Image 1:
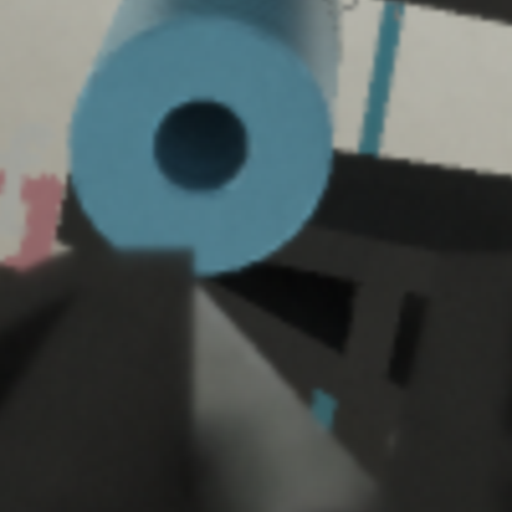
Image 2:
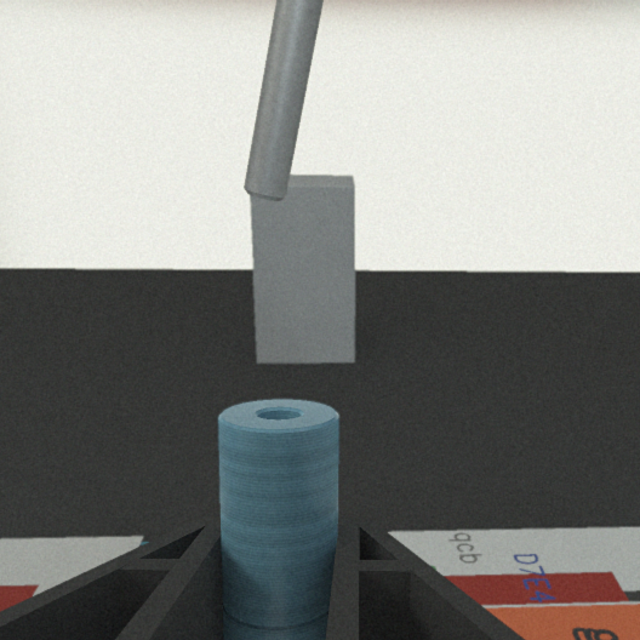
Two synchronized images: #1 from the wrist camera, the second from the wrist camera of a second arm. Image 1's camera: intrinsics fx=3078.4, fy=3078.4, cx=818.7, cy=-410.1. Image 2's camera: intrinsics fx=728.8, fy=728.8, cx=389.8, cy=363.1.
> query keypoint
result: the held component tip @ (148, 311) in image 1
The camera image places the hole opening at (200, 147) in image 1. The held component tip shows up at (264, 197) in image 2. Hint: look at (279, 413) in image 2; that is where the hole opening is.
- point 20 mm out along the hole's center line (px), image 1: (177, 240)
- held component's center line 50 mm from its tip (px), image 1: (252, 464)
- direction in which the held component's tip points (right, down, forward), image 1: [-0.28, 0.12, 0.95]
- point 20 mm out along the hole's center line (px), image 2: (278, 256)
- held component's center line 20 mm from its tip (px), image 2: (295, 23)
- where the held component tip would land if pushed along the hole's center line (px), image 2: (266, 411)
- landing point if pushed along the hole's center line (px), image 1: (184, 174)
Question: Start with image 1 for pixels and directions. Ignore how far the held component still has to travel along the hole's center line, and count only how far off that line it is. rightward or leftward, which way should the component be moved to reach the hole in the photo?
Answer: rightward
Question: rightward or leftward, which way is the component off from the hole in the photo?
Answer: leftward
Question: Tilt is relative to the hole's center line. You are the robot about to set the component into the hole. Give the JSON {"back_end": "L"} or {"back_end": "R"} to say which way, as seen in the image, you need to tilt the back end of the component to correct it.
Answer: {"back_end": "L"}
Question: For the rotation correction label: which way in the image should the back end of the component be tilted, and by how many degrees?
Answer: Left, 8°
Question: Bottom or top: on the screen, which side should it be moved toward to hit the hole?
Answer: top
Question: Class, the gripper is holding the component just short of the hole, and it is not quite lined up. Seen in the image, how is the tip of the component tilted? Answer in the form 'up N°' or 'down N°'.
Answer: down 10°
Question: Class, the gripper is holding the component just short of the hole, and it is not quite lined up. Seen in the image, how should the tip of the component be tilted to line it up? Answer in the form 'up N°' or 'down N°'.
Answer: up 10°
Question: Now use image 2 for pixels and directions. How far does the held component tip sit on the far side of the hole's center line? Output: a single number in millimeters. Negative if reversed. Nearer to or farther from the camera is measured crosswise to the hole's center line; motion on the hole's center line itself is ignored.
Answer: 1
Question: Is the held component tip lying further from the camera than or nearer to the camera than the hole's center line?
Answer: further
